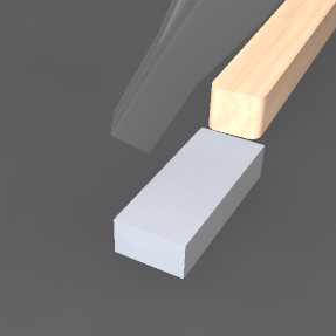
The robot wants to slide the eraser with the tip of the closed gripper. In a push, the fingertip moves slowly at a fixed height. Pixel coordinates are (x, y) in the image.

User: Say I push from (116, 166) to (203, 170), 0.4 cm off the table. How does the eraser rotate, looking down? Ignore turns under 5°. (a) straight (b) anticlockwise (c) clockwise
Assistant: c
